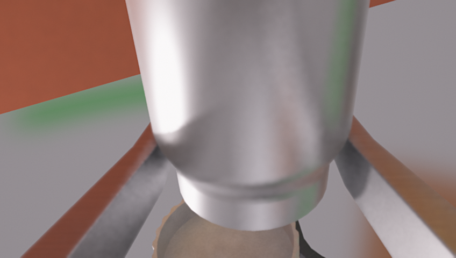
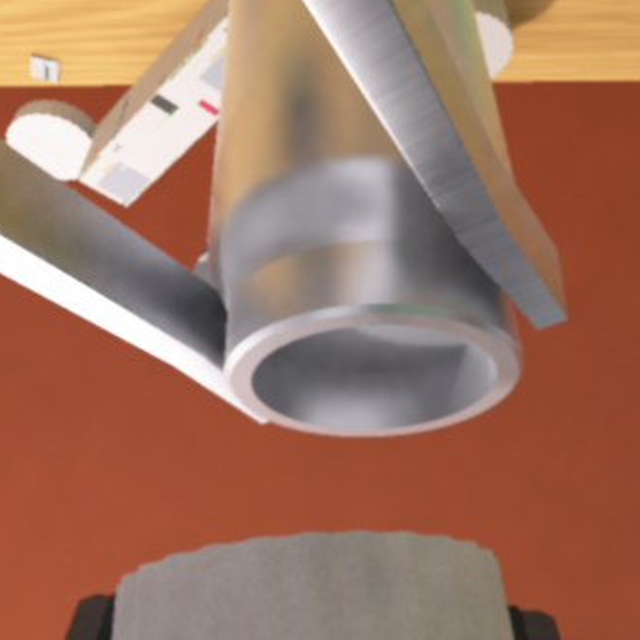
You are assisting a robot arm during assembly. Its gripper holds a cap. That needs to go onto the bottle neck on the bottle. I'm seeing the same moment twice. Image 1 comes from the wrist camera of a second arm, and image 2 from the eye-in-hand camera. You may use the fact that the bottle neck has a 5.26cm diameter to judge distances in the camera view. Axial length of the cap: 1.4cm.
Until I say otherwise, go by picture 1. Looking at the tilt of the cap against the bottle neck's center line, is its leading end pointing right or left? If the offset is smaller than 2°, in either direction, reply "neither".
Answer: left

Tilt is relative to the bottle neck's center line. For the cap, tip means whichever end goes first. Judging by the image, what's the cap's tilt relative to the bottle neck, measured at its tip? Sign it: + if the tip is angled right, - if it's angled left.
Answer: -3°

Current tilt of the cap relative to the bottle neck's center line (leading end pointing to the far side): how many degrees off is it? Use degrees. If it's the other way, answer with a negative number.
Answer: -2

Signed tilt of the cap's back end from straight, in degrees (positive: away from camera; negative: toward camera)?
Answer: +2°

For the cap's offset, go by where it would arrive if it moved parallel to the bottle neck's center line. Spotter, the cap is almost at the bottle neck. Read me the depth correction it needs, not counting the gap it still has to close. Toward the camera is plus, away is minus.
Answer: -3.4 mm
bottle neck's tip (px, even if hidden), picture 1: (252, 174)
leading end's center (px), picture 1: (224, 238)
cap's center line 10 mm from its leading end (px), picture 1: (227, 253)
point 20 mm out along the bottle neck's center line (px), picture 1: (253, 212)
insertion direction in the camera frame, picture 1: [-0.06, -0.80, -0.60]
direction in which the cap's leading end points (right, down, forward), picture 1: [-0.10, -0.77, -0.63]
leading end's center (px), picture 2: (308, 582)
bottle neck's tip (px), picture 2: (372, 383)
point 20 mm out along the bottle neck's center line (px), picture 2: (380, 502)
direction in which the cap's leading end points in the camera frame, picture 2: [-0.06, -0.78, 0.63]
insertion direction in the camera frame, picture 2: [0.00, -0.78, 0.63]
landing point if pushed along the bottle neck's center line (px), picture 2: (307, 394)
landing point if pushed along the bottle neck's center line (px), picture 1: (219, 183)
